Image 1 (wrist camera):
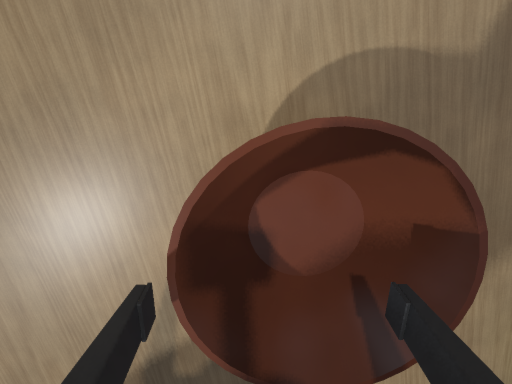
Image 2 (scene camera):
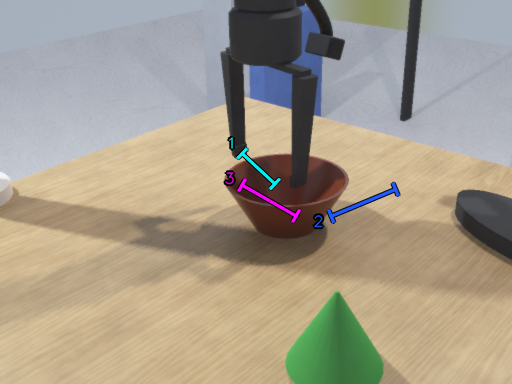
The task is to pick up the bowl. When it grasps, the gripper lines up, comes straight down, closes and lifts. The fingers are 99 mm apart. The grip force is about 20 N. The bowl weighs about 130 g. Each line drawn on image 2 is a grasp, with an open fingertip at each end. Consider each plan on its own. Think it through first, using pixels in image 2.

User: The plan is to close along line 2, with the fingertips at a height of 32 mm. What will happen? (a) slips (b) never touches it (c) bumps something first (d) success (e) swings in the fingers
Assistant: Open fingertips: [331, 216] and [395, 189]
Way in: a finger hits the bowl at [330, 196].
Answer: c

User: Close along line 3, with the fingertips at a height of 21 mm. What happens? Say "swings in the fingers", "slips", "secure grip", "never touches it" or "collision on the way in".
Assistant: Open fingertips: [242, 185] and [296, 215]
Way in: clear.
The fingers overlap it by 34 mm from their tips.
Width at the pads: 24 mm
Once gripped, the pads press on it about 25° from head-on.
Weight: about 130 g
Center of mass: [286, 202], 56 mm horizontally from the middle of where it's gripped
That's more twist than the pads can resist.
Answer: swings in the fingers
